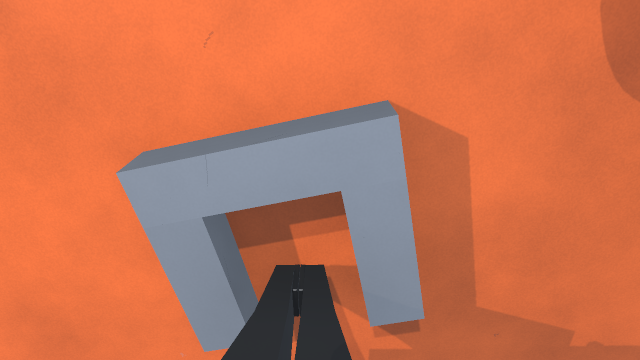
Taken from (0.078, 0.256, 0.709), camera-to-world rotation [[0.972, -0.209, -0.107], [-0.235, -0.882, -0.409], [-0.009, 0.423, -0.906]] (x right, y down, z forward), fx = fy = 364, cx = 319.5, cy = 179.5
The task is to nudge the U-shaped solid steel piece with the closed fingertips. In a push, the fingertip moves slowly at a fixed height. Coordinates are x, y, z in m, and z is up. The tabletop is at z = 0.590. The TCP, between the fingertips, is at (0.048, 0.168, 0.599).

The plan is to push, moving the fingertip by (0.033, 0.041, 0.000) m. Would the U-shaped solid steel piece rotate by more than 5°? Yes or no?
Yes

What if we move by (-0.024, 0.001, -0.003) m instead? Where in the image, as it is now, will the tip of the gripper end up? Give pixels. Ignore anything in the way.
(242, 280)

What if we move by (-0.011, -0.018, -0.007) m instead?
(287, 303)
